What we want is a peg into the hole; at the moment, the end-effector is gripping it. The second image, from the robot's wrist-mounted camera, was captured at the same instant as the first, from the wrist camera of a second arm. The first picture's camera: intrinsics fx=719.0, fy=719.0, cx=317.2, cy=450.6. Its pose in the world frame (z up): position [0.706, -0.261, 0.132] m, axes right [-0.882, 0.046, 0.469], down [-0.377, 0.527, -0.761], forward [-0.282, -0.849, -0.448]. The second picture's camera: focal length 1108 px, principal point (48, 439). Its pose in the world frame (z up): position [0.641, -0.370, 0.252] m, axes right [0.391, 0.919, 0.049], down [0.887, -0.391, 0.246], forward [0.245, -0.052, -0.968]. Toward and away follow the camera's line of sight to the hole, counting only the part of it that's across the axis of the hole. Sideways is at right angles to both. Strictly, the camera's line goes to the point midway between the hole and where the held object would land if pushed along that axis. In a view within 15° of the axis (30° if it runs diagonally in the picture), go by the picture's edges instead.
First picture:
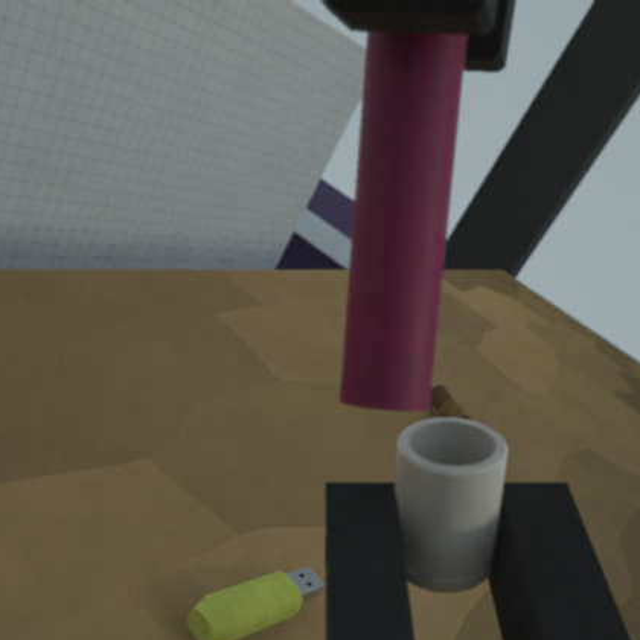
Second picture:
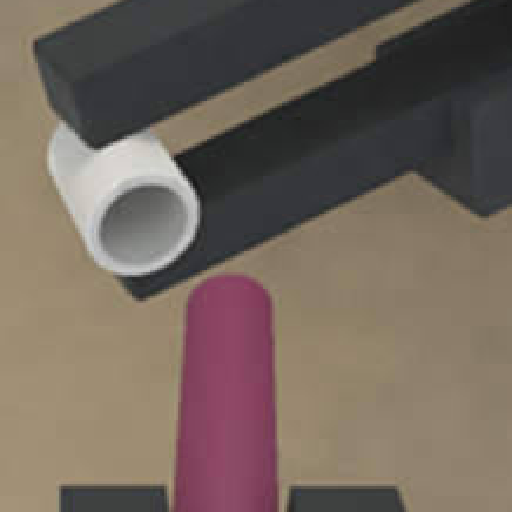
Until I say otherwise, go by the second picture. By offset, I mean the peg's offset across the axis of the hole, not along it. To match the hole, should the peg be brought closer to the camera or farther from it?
Closer

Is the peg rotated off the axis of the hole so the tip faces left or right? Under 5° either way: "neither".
Right

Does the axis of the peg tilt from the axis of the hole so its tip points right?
Yes

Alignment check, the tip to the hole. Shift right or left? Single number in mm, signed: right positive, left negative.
-4
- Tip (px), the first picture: (384, 404)
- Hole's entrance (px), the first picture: (452, 442)
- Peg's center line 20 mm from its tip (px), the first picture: (397, 253)
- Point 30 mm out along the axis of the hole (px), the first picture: (470, 246)
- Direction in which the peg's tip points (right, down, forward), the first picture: [-0.07, 0.98, 0.20]
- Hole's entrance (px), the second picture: (143, 225)
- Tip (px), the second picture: (229, 309)
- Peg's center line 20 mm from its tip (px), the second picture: (227, 401)
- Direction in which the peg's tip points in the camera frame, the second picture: [0.13, -0.67, 0.73]
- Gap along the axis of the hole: 11 mm
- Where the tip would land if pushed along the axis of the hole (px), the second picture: (203, 269)
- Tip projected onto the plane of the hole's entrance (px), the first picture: (382, 469)

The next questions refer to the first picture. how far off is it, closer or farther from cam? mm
closer, 9 mm

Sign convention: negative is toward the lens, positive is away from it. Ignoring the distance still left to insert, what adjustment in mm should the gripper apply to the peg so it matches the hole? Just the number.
9

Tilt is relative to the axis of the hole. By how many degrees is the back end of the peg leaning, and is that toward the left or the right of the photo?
2°, toward the right.
